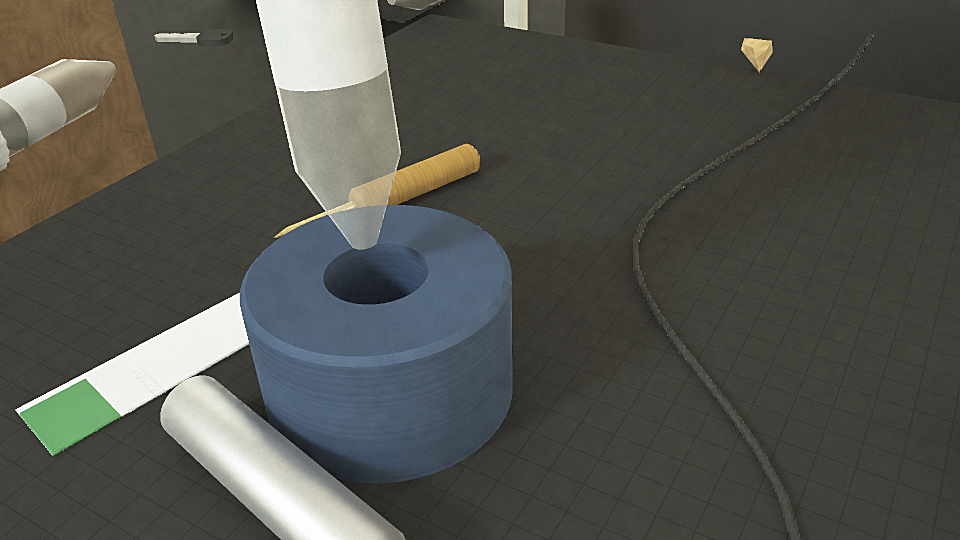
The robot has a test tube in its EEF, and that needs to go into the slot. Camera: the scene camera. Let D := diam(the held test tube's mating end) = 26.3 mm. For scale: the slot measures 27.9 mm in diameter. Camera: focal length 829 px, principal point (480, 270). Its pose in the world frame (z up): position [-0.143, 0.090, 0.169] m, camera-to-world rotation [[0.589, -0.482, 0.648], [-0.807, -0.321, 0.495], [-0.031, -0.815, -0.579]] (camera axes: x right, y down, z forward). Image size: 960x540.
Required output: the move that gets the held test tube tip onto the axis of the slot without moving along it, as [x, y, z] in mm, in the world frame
[0.5, -2.4, 0.0]
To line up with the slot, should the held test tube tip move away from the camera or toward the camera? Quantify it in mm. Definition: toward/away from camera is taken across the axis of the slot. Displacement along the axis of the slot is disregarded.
Toward, 1 mm
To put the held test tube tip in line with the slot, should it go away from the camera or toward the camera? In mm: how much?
Toward, 1 mm
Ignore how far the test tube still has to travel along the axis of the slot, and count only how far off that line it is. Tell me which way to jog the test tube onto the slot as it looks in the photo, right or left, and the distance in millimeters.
Right, 2 millimeters
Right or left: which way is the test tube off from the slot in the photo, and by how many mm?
Left, 2 mm
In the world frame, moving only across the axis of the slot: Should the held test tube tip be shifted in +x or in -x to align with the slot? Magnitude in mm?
+x, 1 mm
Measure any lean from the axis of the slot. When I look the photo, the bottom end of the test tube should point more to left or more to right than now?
left
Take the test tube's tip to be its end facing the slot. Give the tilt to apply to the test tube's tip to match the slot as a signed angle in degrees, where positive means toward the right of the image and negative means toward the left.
-3°
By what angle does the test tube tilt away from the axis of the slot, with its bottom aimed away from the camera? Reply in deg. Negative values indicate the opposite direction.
-6
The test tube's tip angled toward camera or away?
toward
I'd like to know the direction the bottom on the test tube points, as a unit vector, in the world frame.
[-0.04, -0.12, -0.99]
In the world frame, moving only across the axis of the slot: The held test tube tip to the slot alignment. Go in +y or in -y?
-y
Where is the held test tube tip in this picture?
(364, 243)
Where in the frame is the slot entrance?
(376, 272)
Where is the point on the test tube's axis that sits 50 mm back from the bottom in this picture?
(327, 52)
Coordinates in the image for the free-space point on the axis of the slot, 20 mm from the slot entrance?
(367, 207)
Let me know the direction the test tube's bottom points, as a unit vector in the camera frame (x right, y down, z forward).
[0.10, 0.86, 0.49]
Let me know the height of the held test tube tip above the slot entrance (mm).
9 mm
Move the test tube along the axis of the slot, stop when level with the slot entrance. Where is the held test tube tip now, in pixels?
(368, 270)
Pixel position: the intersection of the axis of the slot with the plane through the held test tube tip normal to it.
(372, 245)
